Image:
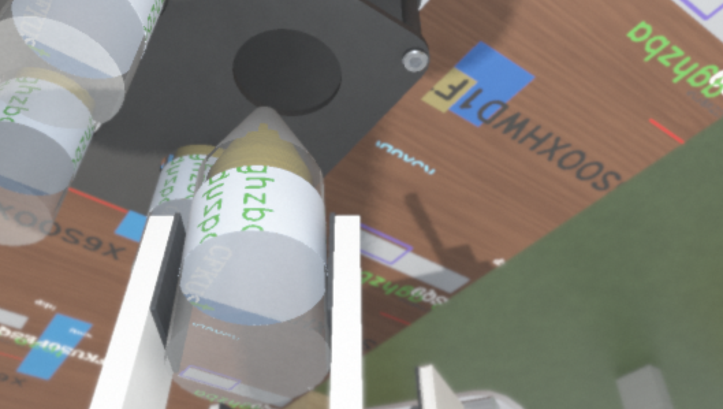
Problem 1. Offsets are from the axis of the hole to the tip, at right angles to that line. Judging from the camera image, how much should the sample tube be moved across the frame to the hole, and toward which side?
4.0 mm toward the right

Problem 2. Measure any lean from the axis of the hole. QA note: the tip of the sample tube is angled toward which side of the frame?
Left

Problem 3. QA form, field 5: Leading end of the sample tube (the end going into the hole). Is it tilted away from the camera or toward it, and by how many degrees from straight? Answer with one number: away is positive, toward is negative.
5.7°
